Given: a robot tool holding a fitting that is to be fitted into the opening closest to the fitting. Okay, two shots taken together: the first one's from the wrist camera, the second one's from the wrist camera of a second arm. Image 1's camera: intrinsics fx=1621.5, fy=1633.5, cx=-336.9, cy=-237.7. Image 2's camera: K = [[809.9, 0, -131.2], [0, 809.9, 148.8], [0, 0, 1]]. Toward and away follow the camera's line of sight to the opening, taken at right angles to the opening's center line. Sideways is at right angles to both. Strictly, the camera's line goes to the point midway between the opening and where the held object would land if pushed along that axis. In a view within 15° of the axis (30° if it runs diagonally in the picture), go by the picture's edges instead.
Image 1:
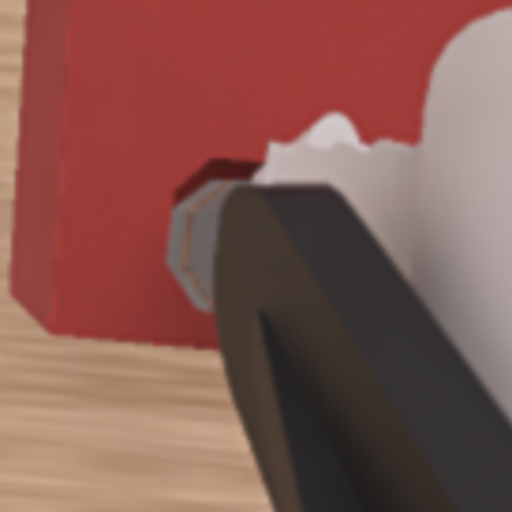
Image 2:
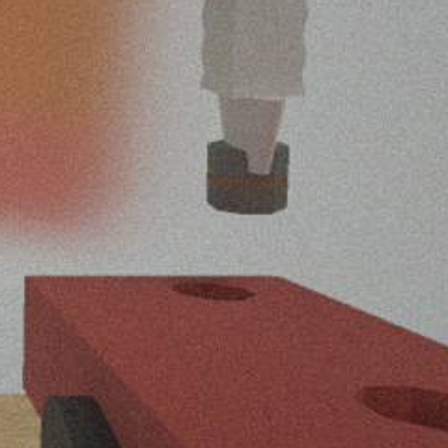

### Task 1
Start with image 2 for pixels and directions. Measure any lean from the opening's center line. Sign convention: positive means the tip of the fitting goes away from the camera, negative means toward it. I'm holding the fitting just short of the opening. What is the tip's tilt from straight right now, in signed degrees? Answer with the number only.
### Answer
7
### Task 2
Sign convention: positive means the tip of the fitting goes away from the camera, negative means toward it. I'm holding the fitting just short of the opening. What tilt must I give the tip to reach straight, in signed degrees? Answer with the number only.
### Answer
-7
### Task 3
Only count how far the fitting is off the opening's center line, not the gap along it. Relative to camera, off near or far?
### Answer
Far
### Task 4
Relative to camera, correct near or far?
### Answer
Near
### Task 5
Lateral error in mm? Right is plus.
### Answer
4.2 mm
